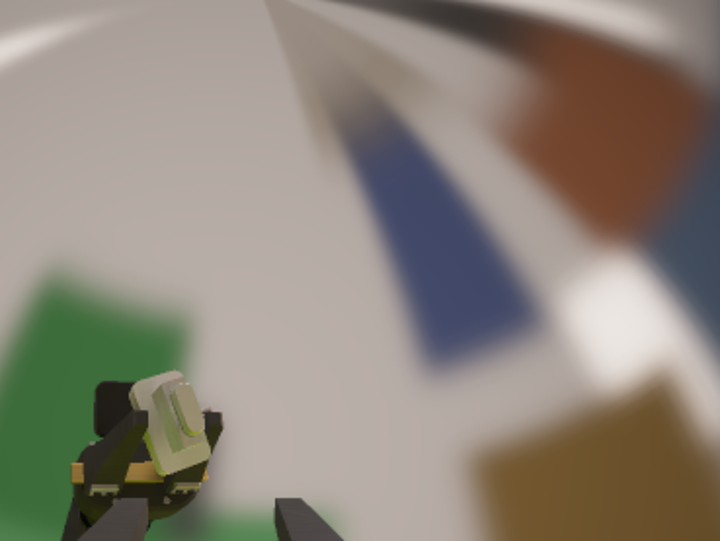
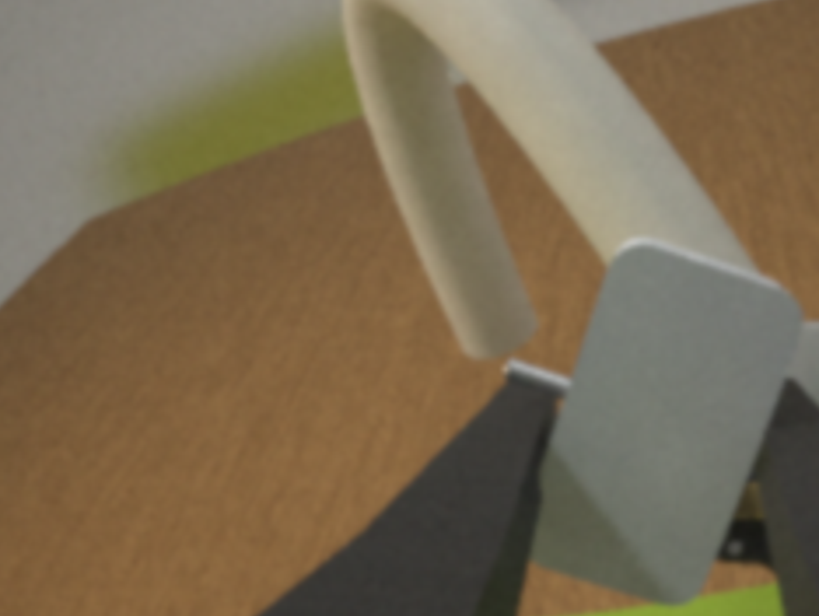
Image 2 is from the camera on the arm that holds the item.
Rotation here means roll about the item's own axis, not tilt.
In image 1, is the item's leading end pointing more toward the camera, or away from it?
Toward
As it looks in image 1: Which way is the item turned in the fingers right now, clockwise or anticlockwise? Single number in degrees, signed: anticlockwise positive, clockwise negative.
19
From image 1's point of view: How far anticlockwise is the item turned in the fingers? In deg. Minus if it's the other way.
19
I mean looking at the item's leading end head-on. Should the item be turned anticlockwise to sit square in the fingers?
No
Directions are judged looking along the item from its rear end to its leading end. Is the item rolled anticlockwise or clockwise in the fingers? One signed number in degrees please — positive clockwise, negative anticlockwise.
19
